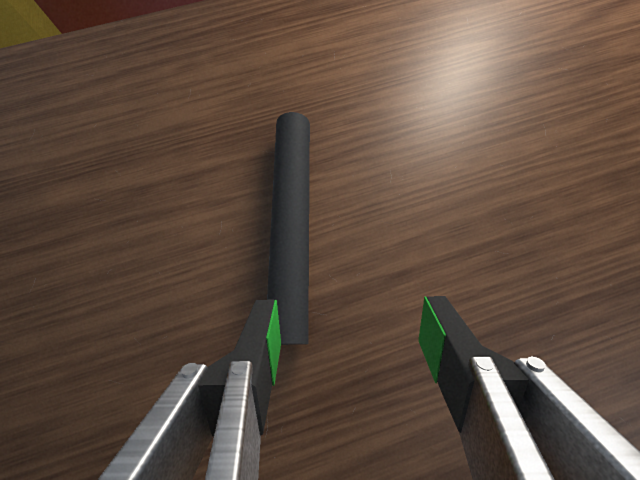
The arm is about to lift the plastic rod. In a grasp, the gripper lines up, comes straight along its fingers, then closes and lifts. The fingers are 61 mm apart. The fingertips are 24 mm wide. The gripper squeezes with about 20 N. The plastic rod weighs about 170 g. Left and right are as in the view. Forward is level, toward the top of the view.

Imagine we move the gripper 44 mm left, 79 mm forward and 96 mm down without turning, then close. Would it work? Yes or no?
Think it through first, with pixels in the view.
Open fingertips: [247, 232] and [322, 230]
Their height above the table: 37 mm
Way in: clear.
The fingers overlap it by 7 mm from their tips.
They meet a corner or a slope.
That's too steep for friction to hold.
Answer: No
